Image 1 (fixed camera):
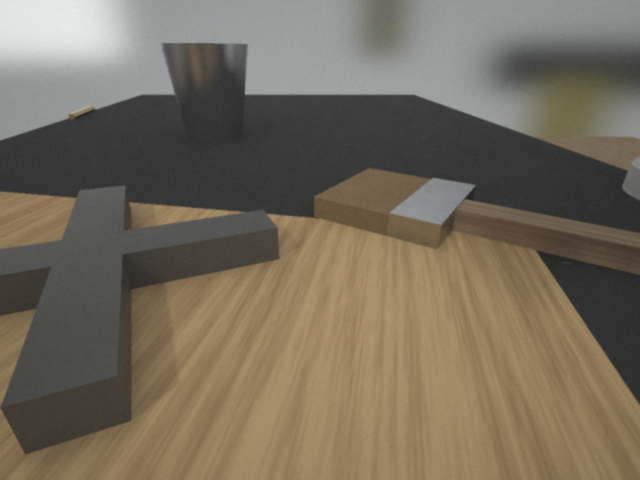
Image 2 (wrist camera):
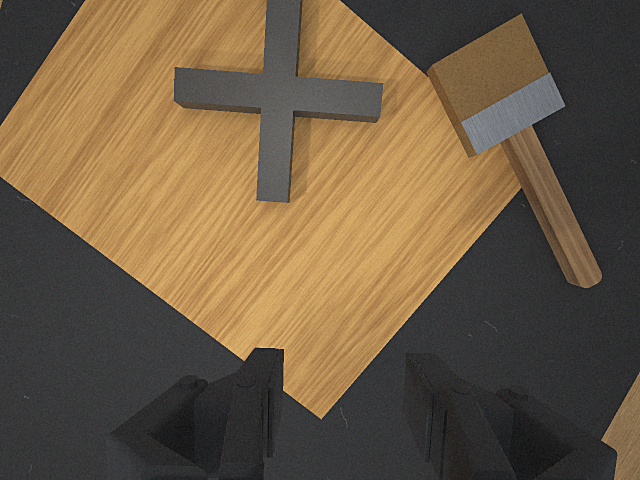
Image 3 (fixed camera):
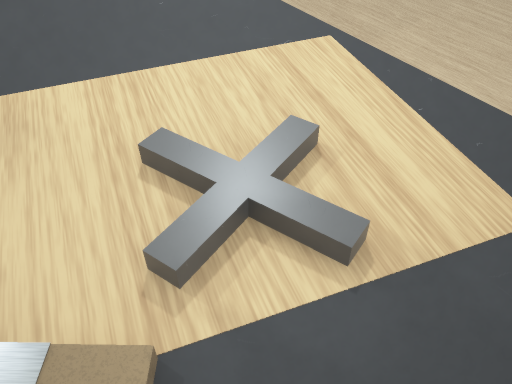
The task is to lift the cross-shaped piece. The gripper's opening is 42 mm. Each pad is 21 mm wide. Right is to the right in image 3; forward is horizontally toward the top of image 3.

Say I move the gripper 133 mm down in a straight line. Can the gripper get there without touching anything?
Yes.
